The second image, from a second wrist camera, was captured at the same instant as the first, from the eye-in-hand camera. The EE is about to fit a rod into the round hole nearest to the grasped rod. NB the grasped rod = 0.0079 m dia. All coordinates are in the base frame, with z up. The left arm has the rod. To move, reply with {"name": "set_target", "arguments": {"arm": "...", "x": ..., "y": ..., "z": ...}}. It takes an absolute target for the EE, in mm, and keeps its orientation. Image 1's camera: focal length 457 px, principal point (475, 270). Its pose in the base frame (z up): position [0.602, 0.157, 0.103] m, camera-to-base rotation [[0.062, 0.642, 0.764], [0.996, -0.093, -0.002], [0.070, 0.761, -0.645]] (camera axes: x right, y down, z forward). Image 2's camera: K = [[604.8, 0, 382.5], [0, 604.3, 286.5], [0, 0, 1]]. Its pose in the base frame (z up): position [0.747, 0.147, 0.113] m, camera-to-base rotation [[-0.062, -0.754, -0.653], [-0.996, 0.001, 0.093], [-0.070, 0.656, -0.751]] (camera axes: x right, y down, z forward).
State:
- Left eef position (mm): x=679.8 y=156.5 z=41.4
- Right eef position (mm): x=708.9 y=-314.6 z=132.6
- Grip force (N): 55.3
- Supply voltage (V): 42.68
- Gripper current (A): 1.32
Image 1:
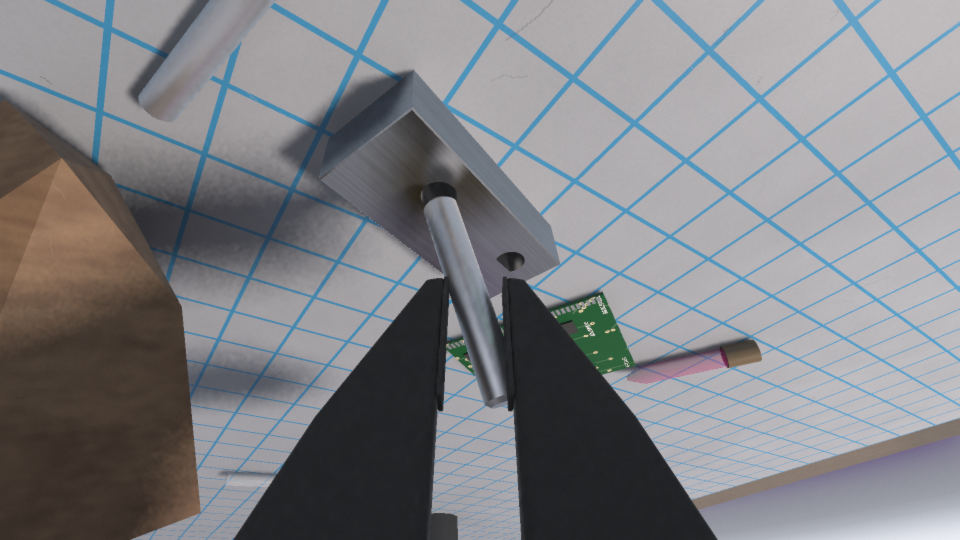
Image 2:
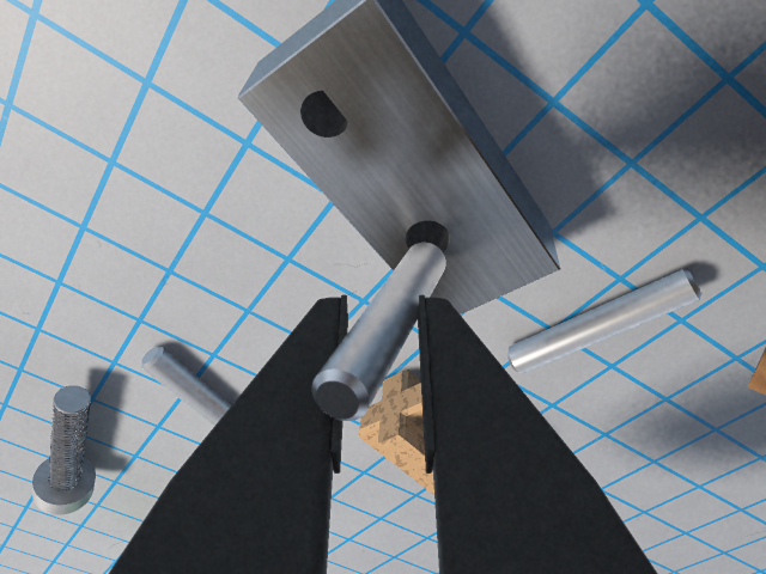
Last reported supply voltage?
42.68 V

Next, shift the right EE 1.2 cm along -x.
{"name": "set_target", "arguments": {"arm": "right", "x": 696.9, "y": -314.6, "z": 132.6}}

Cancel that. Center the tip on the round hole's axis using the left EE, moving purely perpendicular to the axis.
{"name": "set_target", "arguments": {"arm": "left", "x": 681.4, "y": 156.4, "z": 41.4}}
